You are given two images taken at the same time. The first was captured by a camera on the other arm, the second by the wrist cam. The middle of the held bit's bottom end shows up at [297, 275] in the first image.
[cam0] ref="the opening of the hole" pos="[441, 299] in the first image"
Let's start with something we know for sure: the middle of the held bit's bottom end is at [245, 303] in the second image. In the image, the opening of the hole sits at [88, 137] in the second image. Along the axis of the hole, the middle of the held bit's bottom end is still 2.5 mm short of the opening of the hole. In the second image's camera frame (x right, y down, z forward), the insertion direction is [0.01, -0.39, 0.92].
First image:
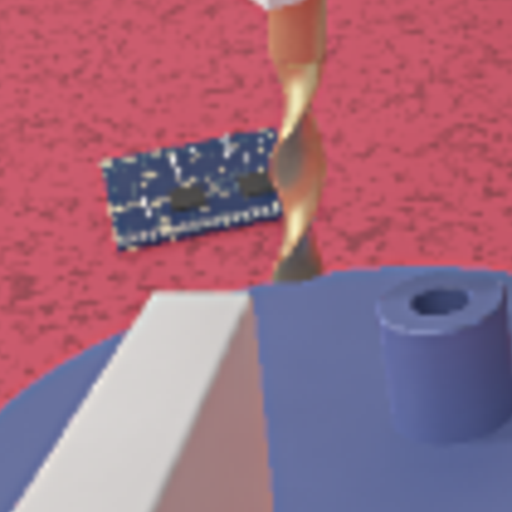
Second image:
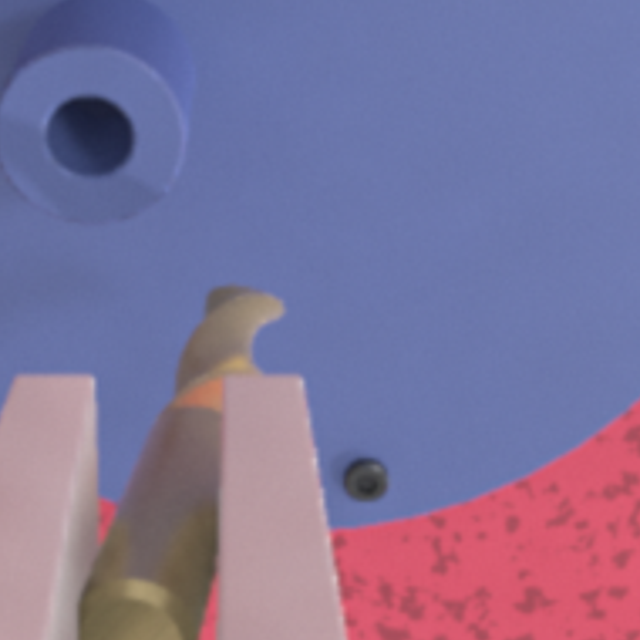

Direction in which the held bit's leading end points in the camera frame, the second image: [0.09, -0.23, 0.97]
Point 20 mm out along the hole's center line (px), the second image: [65, 215]

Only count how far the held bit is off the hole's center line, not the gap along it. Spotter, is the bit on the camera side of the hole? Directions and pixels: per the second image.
No
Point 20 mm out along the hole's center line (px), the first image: [426, 186]

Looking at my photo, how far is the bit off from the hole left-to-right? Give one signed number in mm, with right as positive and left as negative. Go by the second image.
+19.5 mm

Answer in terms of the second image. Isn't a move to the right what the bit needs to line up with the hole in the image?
No
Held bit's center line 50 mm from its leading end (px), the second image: [180, 497]
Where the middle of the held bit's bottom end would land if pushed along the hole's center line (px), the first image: [299, 289]

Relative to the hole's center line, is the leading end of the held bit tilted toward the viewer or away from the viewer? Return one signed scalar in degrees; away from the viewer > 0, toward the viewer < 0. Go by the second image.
8

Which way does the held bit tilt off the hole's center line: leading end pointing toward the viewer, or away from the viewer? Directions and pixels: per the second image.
Away

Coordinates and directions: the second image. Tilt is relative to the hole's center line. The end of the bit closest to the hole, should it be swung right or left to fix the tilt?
It should be swung left.

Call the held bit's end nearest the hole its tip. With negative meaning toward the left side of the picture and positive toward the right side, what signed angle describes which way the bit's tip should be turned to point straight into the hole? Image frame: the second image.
-6°
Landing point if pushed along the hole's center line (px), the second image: [245, 293]
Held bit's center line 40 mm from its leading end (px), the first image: [298, 57]
